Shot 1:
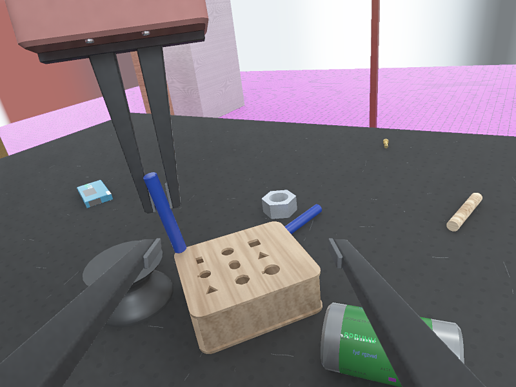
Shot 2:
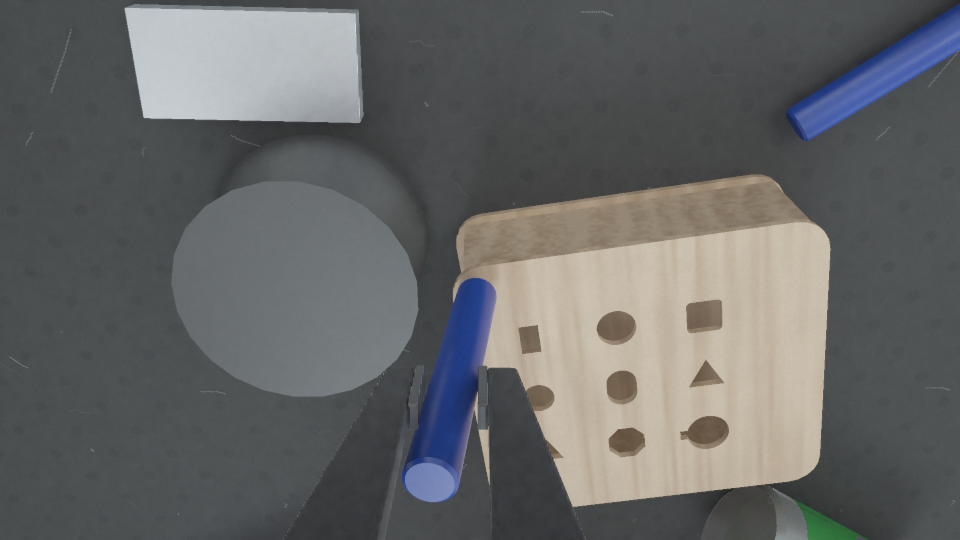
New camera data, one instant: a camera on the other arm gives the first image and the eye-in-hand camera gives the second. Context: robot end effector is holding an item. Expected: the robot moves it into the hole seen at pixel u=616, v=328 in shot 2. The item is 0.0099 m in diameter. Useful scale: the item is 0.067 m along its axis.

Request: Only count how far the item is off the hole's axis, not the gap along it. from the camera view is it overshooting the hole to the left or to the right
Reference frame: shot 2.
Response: to the left
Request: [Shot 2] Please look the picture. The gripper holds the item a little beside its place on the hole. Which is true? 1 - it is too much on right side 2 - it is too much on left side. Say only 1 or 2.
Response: 2
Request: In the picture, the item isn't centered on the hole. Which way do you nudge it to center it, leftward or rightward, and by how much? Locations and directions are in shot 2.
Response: Rightward, 33 mm
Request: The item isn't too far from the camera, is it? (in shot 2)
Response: No, it isn't.
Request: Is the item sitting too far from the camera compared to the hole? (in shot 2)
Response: No
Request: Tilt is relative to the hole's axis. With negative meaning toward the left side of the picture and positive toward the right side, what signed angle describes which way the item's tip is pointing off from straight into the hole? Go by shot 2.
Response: +6.5°
